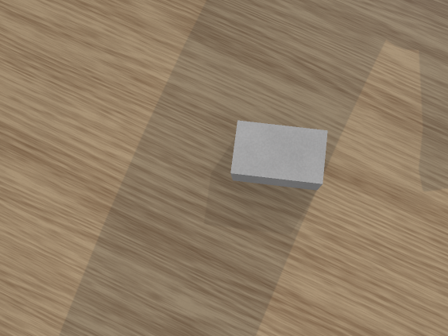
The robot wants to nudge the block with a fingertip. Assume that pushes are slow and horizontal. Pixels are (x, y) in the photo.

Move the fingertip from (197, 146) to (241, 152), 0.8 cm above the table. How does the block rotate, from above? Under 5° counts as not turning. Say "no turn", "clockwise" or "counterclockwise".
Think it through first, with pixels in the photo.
In the photo, it goes mostly right.
The center of mass is at (278, 156).
The push's line passes through the center of mass.
Pushing right, through the center of mass, slides it with almost no turn.
Answer: no turn
